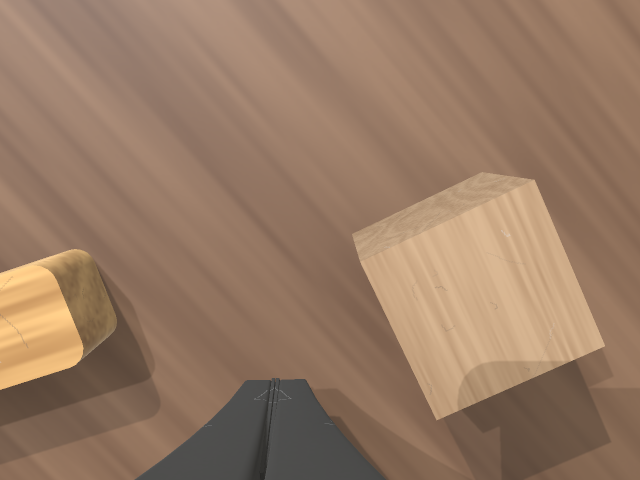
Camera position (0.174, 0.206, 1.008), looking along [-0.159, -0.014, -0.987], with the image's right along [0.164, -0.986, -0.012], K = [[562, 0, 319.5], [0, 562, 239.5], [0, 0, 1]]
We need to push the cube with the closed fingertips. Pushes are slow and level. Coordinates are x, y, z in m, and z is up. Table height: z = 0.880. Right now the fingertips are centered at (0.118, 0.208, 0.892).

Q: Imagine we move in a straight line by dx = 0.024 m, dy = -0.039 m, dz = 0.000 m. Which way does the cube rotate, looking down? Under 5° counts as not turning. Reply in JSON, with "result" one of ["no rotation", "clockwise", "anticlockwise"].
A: {"result": "anticlockwise"}

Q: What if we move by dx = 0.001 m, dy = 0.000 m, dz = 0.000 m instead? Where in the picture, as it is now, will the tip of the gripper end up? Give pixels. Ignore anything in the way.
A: (278, 393)
